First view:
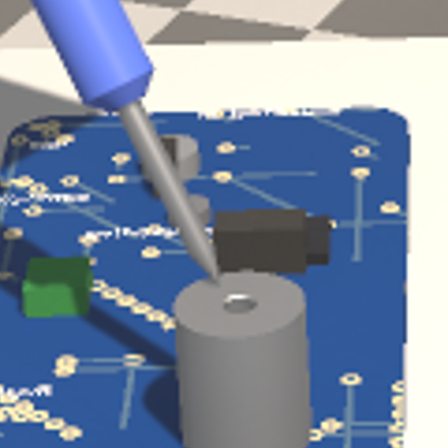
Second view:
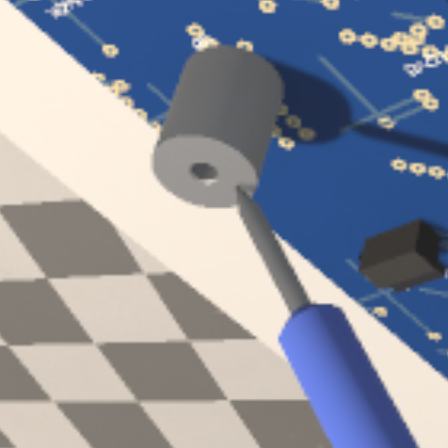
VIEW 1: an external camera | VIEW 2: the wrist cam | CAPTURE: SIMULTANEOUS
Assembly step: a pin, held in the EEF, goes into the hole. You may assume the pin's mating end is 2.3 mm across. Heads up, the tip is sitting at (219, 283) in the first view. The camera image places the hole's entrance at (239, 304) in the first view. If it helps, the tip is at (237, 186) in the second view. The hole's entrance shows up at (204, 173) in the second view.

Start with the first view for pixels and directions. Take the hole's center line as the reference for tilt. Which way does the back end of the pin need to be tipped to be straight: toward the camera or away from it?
The back end needs to be tipped toward the camera.
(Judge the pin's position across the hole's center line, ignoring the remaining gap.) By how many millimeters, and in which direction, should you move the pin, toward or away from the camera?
3 mm toward the camera
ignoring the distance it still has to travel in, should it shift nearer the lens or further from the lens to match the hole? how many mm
nearer the lens, 3 mm
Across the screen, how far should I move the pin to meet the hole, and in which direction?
2 mm to the right
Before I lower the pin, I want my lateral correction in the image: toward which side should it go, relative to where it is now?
The right.
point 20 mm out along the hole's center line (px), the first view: (226, 99)
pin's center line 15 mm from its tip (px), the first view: (141, 132)
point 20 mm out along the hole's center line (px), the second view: (154, 328)
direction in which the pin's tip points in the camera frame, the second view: [-0.43, -0.72, 0.55]
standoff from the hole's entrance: 0 mm
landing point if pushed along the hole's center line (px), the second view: (237, 185)
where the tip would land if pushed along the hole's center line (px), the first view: (219, 286)
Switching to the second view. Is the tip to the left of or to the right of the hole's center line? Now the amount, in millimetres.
4 mm right
